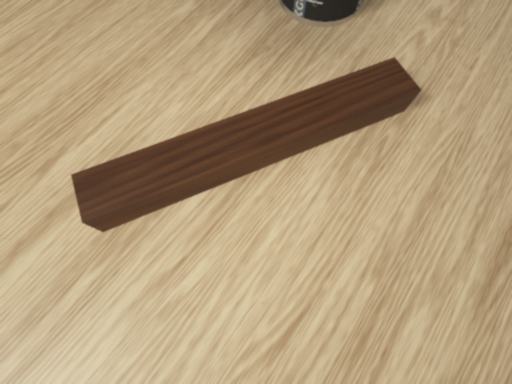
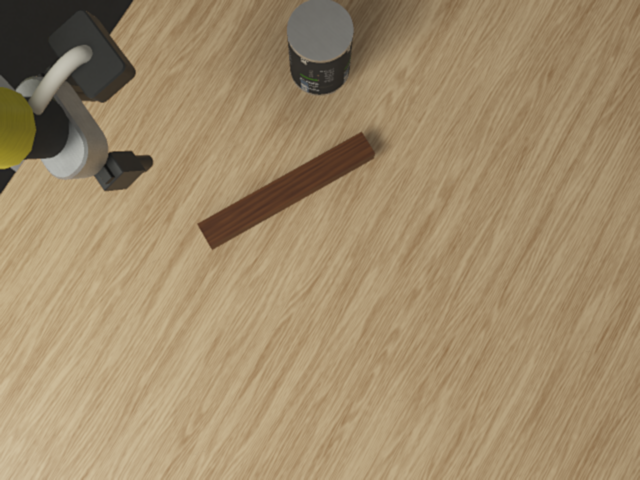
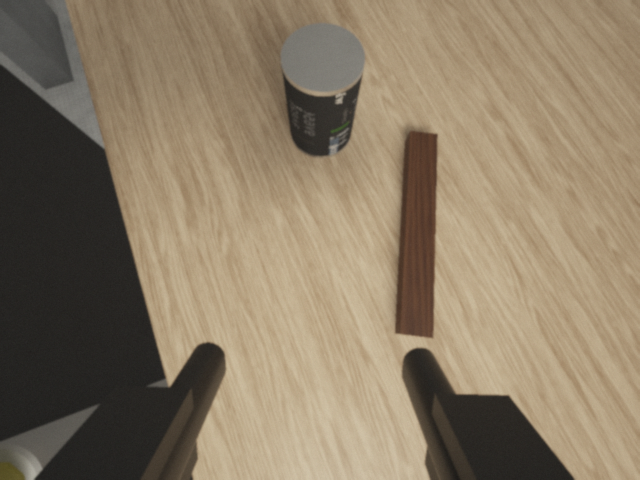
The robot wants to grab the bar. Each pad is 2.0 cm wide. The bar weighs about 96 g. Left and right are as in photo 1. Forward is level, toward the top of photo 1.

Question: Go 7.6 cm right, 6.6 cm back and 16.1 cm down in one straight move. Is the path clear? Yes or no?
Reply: Yes
